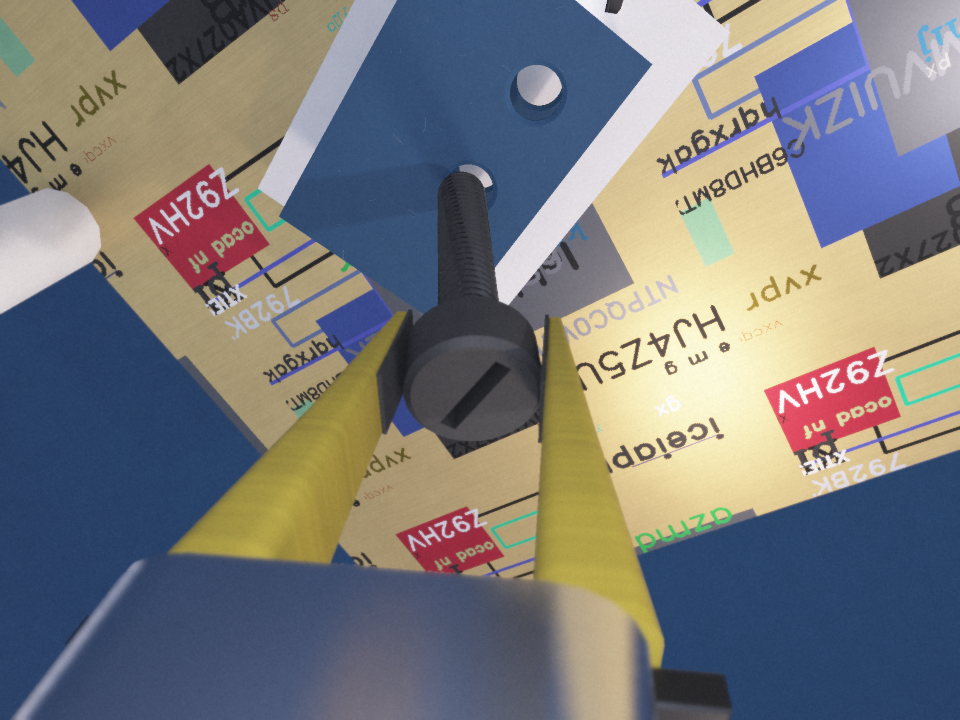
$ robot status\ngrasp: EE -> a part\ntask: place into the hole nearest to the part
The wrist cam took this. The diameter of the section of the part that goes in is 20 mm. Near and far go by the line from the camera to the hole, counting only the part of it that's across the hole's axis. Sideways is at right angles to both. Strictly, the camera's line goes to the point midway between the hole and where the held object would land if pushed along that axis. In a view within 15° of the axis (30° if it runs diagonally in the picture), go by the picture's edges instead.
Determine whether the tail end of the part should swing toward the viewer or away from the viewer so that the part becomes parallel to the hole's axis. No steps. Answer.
Toward

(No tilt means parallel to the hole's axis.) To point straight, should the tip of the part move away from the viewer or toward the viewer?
away

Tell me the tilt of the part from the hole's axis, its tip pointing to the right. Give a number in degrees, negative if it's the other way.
-13

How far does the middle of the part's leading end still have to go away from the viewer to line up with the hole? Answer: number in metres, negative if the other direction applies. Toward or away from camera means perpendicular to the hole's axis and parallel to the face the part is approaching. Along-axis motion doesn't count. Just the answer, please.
0.0004
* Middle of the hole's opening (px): [468, 189]
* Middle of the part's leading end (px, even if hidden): [461, 193]
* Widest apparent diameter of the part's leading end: 44 px
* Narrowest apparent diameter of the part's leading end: 41 px
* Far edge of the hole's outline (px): [457, 210]
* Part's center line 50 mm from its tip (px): [465, 255]
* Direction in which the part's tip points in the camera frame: [-0.05, -0.63, 0.77]
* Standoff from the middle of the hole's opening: 0.0108 m
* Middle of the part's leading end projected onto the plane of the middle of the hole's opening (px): [464, 186]
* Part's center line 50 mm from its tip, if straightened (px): [441, 231]
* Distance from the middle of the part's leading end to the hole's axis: 0.0021 m
